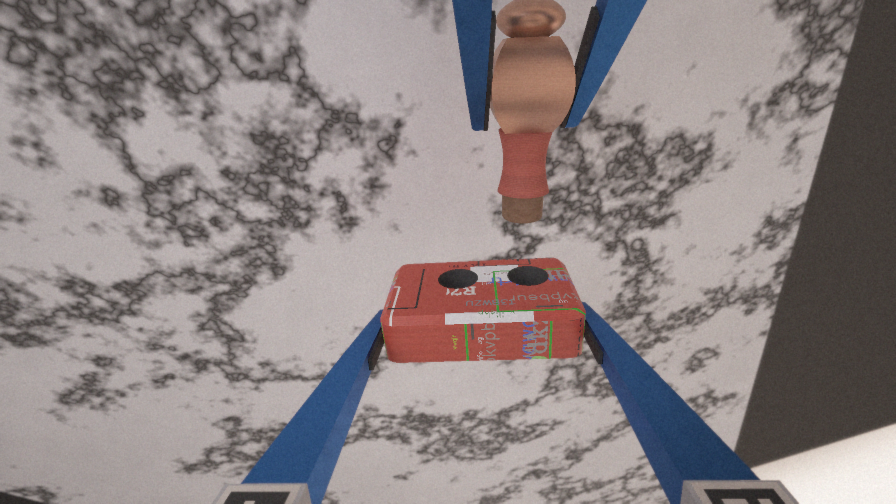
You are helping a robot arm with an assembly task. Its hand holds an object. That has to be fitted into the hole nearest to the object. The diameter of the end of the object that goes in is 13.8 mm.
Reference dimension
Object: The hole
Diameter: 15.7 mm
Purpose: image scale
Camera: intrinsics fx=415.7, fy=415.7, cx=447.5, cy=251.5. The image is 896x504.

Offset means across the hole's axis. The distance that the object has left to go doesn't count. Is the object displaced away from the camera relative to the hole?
No
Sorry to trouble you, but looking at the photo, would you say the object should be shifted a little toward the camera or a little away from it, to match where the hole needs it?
away
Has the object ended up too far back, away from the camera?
No
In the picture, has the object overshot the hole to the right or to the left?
It has overshot to the left.
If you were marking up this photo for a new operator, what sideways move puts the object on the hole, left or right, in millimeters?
Right, 2 mm
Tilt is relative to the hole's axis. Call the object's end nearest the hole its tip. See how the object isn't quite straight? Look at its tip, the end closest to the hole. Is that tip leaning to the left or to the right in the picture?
Left
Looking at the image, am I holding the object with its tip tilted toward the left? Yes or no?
Yes
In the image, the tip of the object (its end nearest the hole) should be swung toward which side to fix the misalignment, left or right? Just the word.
right
